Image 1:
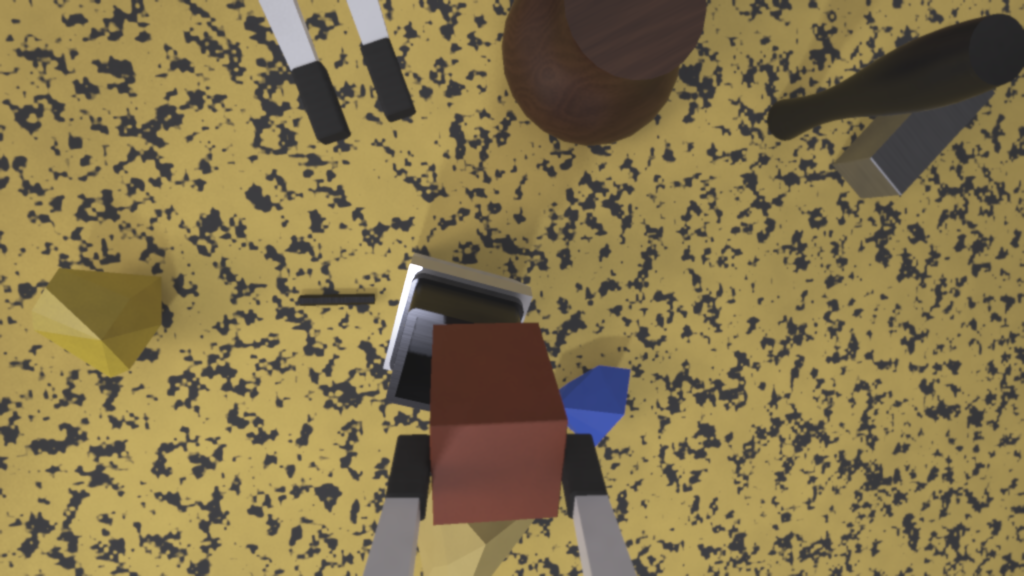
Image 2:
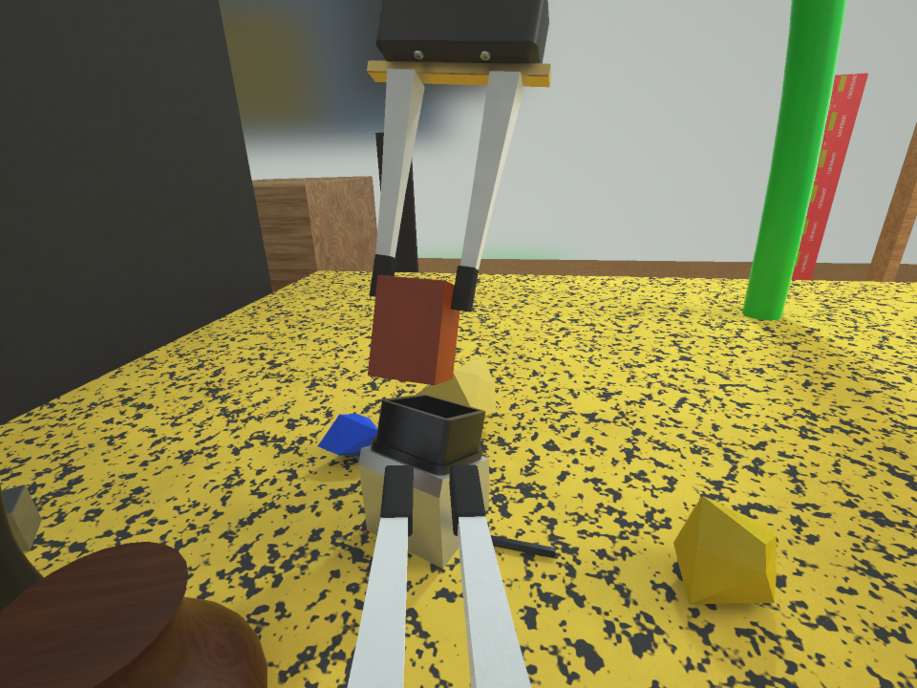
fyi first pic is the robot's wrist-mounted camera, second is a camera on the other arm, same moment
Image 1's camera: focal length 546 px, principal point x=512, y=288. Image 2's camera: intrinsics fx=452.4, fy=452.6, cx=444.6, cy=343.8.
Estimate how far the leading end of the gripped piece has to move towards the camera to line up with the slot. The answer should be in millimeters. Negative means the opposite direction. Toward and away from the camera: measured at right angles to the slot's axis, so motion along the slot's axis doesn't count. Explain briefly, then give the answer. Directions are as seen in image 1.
Image 1: leading end at x=485, y=366, slot at x=453, y=369
Image 2: leading end at x=412, y=377, slot at x=435, y=405
Let g be the gap along the axis, d the offset away from image 1's camera, and s the offset to the right in image 1
s ≈ 11.8 mm
In image 1 it looks -1.7 mm out along the axis: 0.56 g + 0.83 d - 0.04 s = -1.7
In image 2 it looks 12.7 mm out along the axis: 0.98 g + 0.2 d + 0.06 s = 12.7
Solving: g = 14.5 mm, d = -11.3 mm
Answer: -11.3

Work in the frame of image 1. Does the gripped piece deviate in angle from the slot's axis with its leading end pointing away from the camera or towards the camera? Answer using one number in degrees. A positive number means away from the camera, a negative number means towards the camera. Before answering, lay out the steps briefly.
Leading end at x=485, y=366
50 mm back along its center line: x=497, y=472
If it were straight, that would be at x=486, y=470
The difference has a component of 2.0 px away from the camera
At about 2.81 px/mm, that's 2.0 / 2.81 = 0.7 mm
Its back end leans asin(0.7 / 50) = 1° that way, so its leading end points towards the camera
Answer: -1

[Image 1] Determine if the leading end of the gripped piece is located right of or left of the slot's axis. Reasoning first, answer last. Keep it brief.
Leading end at x=485, y=366, slot at x=453, y=369
Gap along the axis ≈ 14.6 mm
Pushed straight in, it lands at x=485, y=344
Its miss has a component of 31.1 px right
Scale that way ≈ 2.64 px/mm
Offset = 31.1 / 2.64 = 11.8 mm
Answer: Right

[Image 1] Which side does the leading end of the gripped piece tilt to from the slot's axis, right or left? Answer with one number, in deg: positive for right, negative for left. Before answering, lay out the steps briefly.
Leading end at x=485, y=366
50 mm back along its center line: x=497, y=472
If it were straight, that would be at x=486, y=470
The difference has a component of 11.5 px right
At about 3.7 px/mm, that's 11.5 / 3.7 = 3.1 mm
Its back end leans asin(3.1 / 50) = 4° that way, so its leading end points left
Answer: -4

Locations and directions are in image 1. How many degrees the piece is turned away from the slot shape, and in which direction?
16° counterclockwise
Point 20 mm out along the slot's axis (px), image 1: x=450, y=401
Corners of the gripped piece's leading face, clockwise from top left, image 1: x=432, y=324, x=538, y=321, x=532, y=405, x=435, y=409
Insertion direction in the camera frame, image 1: [-0.05, -0.43, 0.90]
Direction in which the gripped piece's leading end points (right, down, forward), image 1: [-0.11, -0.45, 0.89]
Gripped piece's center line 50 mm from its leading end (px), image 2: x=422, y=283
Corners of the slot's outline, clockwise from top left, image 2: x=388, y=400, x=425, y=395, x=479, y=410, x=446, y=418
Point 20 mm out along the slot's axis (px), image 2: x=441, y=370
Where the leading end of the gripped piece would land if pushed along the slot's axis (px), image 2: x=408, y=404

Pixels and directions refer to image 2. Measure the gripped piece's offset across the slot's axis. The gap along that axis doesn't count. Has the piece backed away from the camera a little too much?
No
